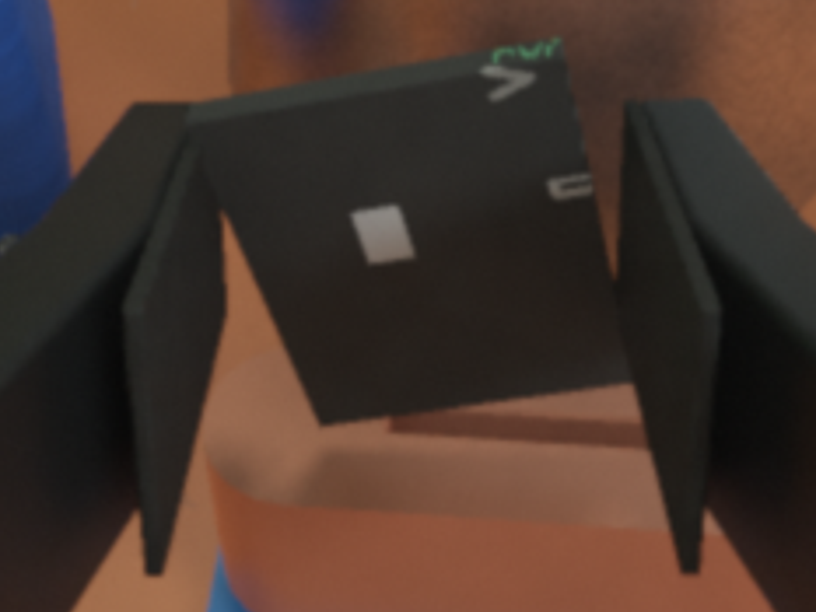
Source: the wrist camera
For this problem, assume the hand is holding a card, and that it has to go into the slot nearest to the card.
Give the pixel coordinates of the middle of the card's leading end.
x=474, y=396
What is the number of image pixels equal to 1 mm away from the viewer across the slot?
10.4
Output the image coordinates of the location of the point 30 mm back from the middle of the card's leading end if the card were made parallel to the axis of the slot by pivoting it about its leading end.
x=485, y=102
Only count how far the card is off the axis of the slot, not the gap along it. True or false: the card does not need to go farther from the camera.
False
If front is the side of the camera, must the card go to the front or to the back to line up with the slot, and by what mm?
To the back, 3 mm.
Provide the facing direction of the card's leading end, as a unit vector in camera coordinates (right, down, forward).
[0.23, 0.72, 0.65]
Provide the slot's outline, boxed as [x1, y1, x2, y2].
[387, 404, 698, 450]
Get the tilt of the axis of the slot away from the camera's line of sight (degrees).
36 degrees
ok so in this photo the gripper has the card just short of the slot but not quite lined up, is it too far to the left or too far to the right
too far to the left
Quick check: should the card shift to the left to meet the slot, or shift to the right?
It should shift to the right.
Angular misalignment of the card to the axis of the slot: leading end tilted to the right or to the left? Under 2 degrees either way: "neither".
Right
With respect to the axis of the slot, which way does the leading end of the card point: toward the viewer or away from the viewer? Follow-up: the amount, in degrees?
0 degrees
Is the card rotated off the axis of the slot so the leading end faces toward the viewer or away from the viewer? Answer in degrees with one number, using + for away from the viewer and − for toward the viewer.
0
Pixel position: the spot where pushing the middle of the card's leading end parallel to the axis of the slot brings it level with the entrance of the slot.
x=472, y=447
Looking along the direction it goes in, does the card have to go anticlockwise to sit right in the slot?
No
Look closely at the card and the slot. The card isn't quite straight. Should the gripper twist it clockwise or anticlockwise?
clockwise
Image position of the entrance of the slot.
x=541, y=426
